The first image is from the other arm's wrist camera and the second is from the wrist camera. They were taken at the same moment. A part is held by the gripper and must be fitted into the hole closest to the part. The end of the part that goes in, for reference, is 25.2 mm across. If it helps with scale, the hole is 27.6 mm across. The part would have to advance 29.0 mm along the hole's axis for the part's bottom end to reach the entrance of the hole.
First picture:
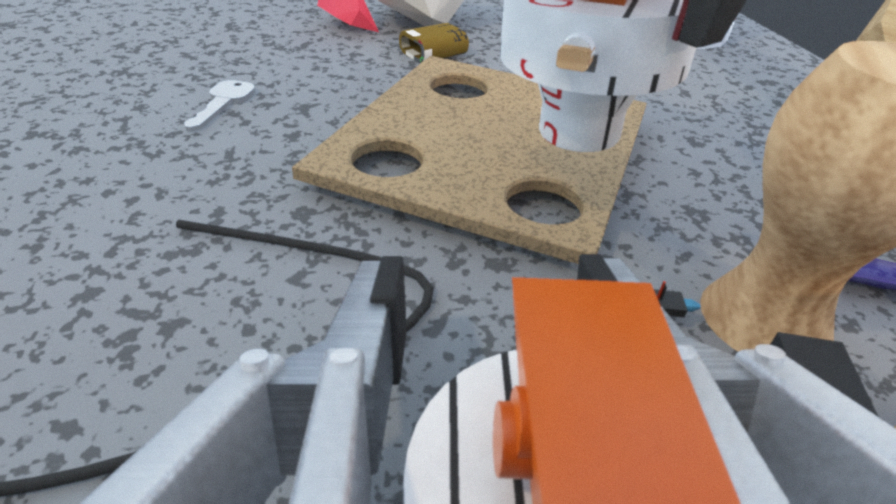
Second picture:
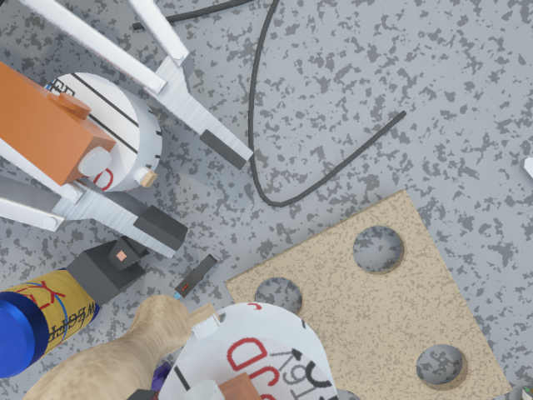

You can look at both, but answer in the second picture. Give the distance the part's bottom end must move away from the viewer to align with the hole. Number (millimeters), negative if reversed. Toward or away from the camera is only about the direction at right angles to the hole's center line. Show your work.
The second picture: tip at (258, 333), hole at (278, 301)
The first picture: tip at (579, 134), hole at (545, 199)
Let g be the gap along the axis, d the offset away from the second picture's camera, and s the offset to the right in the second picture
s ≈ -7.4 mm
In the second picture it looks 14.2 mm out along the axis: 0.46 g + 0.89 d + 0.05 s = 14.2
In the first picture it looks 21.9 mm out along the axis: 0.84 g + 0.39 d + 0.39 s = 21.9
Solving: g = 28.8 mm, d = 1.5 mm
So: -1.5
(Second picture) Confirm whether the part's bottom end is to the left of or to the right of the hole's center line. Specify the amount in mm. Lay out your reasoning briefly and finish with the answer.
Tip at (258, 333), hole at (278, 301)
Gap along the axis ≈ 29.0 mm
Pushed straight in, it lands at (265, 301)
Its miss has a component of 13.1 px to the left
Scale that way ≈ 1.76 px/mm
Offset = 13.1 / 1.76 = 7.4 mm
So: Left, 7.4 mm
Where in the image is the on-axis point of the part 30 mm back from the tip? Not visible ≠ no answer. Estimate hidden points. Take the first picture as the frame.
(596, 36)
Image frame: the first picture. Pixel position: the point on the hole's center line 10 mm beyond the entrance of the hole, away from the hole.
(550, 175)
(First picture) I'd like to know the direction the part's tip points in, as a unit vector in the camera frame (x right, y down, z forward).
[-0.02, 0.79, 0.61]
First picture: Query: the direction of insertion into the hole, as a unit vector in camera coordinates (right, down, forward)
[-0.06, 0.77, 0.64]
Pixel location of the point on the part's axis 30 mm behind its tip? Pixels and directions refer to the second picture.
(252, 389)
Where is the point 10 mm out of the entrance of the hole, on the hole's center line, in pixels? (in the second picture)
(277, 310)
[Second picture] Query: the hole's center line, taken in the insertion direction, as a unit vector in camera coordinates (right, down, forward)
[0.08, -0.08, 0.99]
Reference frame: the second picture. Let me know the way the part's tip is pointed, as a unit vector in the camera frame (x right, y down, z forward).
[0.03, -0.07, 1.00]
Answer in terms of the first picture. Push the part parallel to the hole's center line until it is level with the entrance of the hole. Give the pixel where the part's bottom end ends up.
(561, 209)
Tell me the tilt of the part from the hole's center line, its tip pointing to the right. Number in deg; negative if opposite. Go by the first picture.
+3
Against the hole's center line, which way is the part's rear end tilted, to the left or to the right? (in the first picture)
Left
